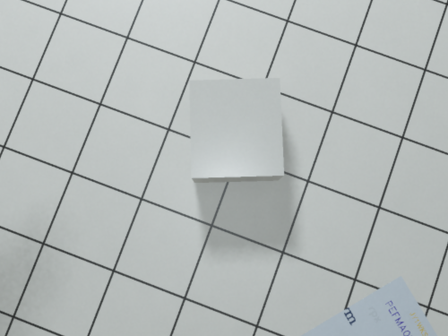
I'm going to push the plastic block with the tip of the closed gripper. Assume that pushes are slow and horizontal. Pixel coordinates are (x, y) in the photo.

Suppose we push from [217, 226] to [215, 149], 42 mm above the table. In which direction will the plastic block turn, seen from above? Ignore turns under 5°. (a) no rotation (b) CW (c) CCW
b
